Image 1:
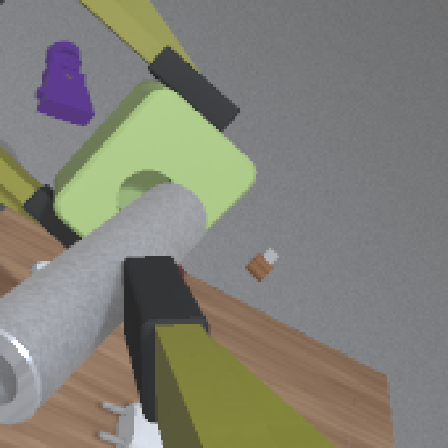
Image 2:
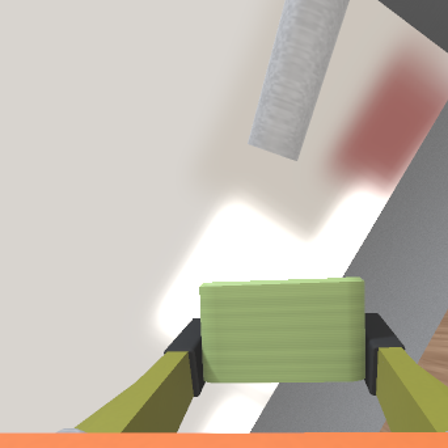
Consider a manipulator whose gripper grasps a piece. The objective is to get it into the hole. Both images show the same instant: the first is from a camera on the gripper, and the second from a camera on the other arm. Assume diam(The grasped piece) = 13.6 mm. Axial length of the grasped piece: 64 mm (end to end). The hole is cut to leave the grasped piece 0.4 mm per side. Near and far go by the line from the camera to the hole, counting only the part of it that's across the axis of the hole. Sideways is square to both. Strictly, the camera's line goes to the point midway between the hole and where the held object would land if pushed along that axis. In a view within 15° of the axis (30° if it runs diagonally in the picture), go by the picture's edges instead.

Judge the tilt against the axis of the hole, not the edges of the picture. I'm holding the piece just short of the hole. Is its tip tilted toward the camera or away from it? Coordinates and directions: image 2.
Away from the camera.

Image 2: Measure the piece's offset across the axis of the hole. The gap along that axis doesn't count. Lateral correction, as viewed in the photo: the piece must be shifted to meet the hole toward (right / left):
Right

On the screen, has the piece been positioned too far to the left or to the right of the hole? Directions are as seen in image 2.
It has been positioned too far to the left.

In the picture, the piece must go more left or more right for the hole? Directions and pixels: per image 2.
More right

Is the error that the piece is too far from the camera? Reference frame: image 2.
No

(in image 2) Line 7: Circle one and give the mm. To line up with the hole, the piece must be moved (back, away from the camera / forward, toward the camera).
Back, away from the camera, 3.2 mm

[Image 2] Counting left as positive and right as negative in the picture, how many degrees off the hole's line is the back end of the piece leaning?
-20°

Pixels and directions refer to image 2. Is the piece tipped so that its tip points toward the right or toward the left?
Its tip points toward the left.
